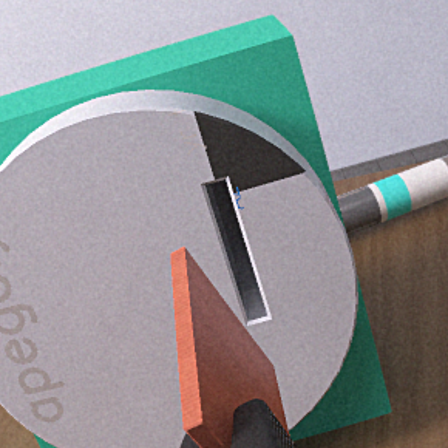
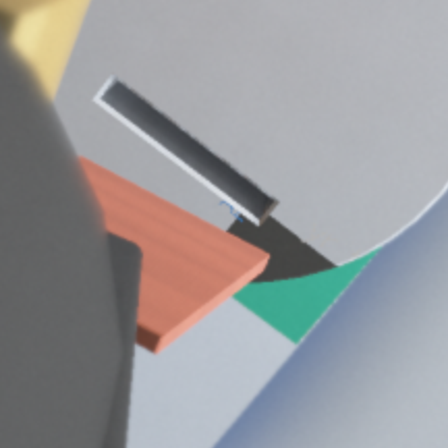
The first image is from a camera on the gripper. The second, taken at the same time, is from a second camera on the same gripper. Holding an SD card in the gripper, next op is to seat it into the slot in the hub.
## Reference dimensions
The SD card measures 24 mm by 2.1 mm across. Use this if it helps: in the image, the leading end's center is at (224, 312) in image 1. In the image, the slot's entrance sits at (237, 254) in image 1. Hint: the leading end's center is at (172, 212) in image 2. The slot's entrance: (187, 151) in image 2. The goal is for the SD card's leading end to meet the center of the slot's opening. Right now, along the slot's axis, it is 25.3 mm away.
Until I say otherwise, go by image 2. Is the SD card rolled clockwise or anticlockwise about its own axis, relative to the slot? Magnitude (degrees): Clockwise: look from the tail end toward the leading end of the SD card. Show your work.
Across its leading end, its midline runs from (78, 163) to (267, 262)
Matched to the slot, that would run from (90, 141) to (253, 283)
So it's rolled about 14° anticlockwise
=> 14° anticlockwise
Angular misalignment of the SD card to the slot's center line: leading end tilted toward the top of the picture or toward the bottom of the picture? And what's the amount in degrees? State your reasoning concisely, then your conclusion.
Leading end at (172, 212)
10 mm back along its center line: (137, 232)
If it were straight, that would be at (152, 243)
The difference has a component of 10.5 px toward the top of the picture
At about 8.98 px/mm, that's 10.5 / 8.98 = 1.2 mm
Its tail end leans asin(1.2 / 10) = 7° that way, so its leading end points toward the bottom of the picture
=> 7° down
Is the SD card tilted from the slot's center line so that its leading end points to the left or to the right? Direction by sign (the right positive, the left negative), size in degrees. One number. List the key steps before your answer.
Leading end at (172, 212)
10 mm back along its center line: (137, 232)
If it were straight, that would be at (152, 243)
The difference has a component of 14.5 px to the left
At about 9.48 px/mm, that's 14.5 / 9.48 = 1.5 mm
Its tail end leans asin(1.5 / 10) = 9° that way, so its leading end points to the right
=> 9
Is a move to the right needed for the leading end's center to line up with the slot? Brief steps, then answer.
Leading end at (172, 212), slot at (187, 151)
Gap along the axis ≈ 25.3 mm
Pushed straight in, it lands at (213, 150)
Its miss has a component of 26.2 px to the right
Scale that way ≈ 7.75 px/mm
Offset = 26.2 / 7.75 = 3.4 mm
=> no
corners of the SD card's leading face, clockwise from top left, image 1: (170, 252), (184, 245), (273, 364), (260, 371)
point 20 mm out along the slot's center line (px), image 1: (244, 306)
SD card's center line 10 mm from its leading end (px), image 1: (232, 359)
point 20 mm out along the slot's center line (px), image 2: (153, 199)
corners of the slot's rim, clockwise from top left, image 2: (113, 78), (274, 202), (258, 221), (98, 99)
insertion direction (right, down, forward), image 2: [0.00, -0.38, 0.93]
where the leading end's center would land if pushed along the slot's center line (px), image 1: (219, 244)
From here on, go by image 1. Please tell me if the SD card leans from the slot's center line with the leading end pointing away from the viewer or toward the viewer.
toward
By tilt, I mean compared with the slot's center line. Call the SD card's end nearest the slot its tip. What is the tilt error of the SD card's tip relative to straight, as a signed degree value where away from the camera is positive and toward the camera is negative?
-11°
